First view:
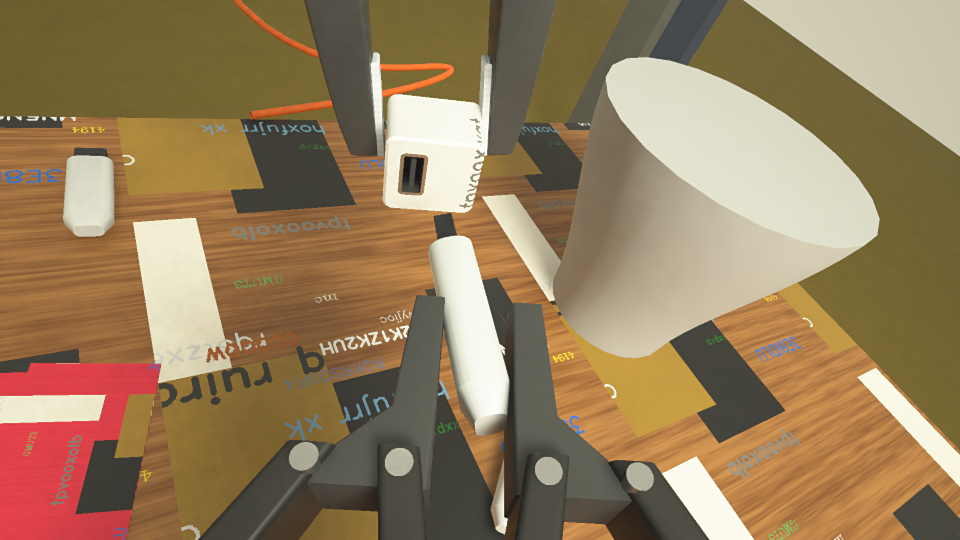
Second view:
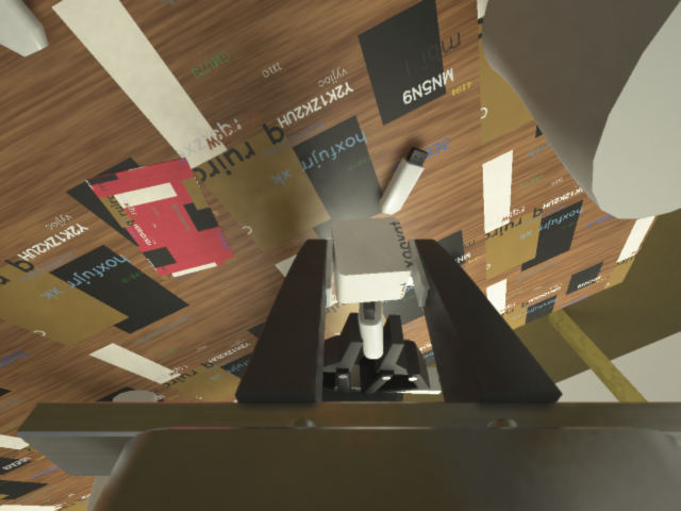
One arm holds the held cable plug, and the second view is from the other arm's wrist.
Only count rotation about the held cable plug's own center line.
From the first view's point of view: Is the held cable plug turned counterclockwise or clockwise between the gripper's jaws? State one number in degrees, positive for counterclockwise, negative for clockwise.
7

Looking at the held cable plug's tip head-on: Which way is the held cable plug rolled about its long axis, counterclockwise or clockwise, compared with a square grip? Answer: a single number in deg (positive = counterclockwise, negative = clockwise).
-7

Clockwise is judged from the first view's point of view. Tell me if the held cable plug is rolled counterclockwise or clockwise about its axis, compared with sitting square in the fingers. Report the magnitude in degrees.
counterclockwise, 7 deg
